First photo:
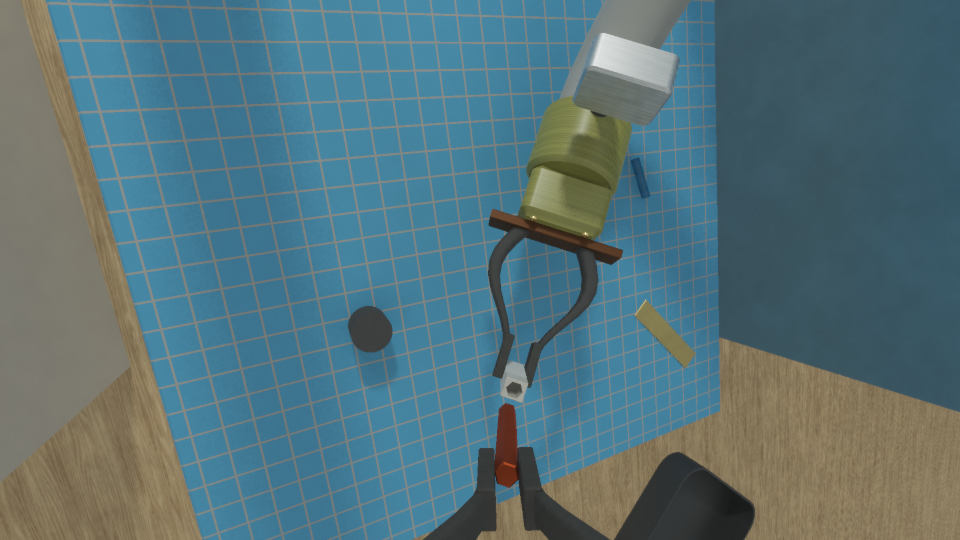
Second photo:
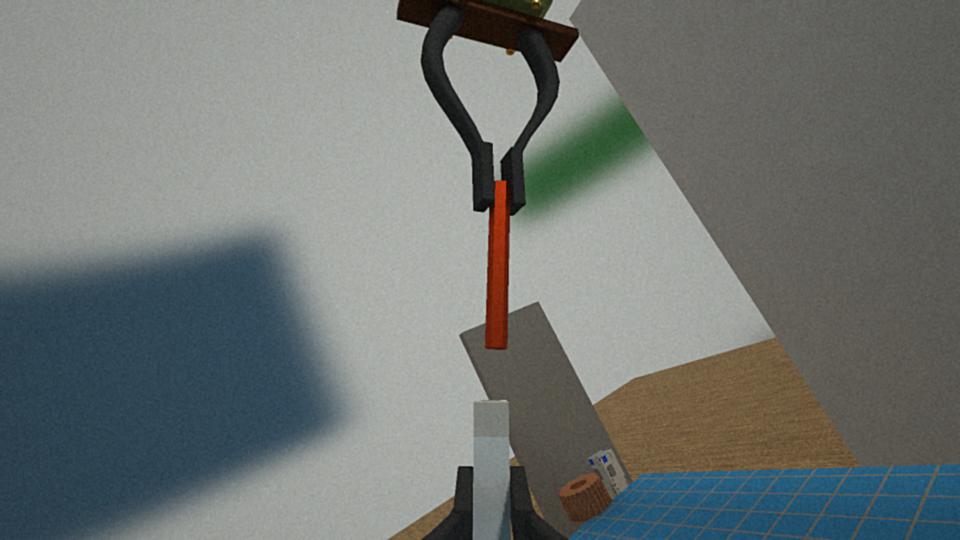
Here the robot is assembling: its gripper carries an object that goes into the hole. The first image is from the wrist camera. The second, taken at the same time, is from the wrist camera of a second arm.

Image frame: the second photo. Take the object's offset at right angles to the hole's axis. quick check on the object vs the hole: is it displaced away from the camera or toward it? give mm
away from the camera, 6.2 mm
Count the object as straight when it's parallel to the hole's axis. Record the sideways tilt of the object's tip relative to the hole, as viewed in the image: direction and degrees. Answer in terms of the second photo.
Left, 2°
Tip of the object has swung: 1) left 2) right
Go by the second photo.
1
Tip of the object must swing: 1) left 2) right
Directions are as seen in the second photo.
2
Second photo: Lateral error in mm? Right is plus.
2.2 mm
